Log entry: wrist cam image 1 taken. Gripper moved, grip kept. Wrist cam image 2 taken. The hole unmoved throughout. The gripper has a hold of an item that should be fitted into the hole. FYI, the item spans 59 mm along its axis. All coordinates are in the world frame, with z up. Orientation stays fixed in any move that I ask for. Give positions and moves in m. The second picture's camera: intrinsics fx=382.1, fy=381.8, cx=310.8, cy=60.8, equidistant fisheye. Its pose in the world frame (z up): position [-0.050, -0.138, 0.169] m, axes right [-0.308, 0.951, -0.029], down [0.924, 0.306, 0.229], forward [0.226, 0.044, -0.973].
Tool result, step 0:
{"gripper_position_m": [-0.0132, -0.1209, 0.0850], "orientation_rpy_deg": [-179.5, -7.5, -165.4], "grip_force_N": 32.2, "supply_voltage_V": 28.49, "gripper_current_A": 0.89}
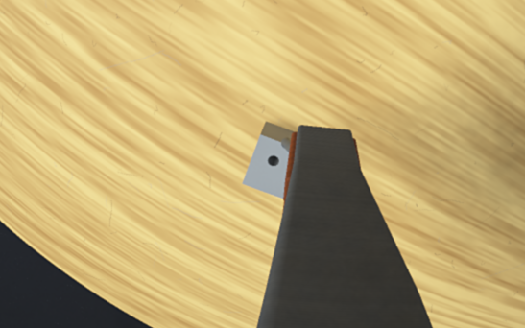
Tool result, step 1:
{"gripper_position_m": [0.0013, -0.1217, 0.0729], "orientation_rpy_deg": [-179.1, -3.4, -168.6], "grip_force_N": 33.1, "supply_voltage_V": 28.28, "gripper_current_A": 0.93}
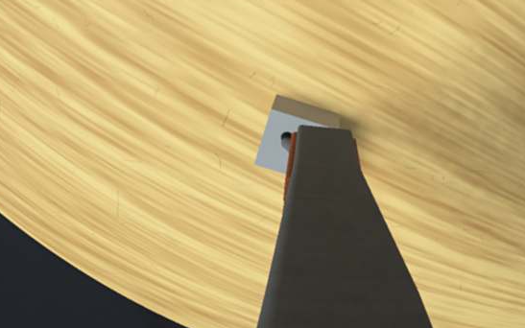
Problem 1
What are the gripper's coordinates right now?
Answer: [0.0013, -0.1217, 0.0729]

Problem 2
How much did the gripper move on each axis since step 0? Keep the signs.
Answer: [0.0145, -0.0008, -0.0121]

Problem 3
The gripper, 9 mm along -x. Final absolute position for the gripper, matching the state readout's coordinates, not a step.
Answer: [-0.0077, -0.1217, 0.0729]
